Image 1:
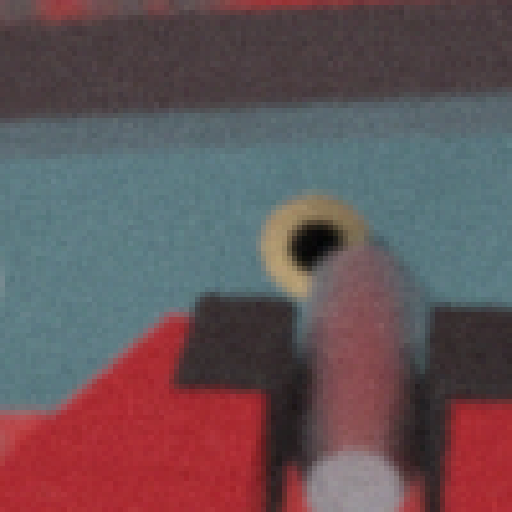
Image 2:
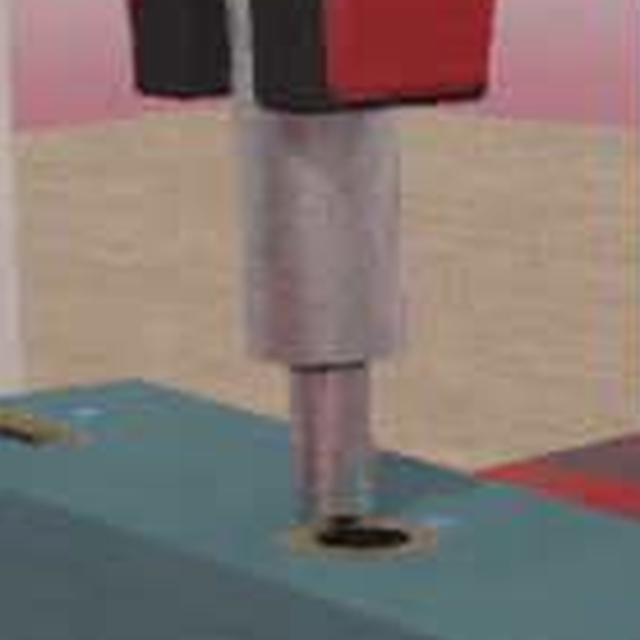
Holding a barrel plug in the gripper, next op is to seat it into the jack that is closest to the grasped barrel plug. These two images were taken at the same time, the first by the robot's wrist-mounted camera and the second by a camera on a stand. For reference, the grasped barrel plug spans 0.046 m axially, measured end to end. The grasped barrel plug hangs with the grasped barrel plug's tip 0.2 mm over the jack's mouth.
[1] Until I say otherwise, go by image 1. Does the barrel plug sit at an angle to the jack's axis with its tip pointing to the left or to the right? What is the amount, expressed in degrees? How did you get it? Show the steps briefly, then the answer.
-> Tip at [365, 255]
30 mm back along its center line: [359, 390]
If it were straight, that would be at [342, 394]
The difference has a component of 15.7 px to the right
At about 12.57 px/mm, that's 15.7 / 12.57 = 1.2 mm
Its tail end leans asin(1.2 / 30) = 2° that way, so its tip points to the left
=> 2° left
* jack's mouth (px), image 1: [317, 248]
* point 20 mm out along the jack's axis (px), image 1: [296, 333]
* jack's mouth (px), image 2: [363, 538]
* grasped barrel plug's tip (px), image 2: [335, 520]
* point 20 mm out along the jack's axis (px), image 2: [357, 227]
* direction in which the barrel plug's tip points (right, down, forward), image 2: [0.04, 0.98, 0.19]
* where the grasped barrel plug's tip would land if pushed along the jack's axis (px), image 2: [335, 524]
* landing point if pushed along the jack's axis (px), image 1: [365, 254]
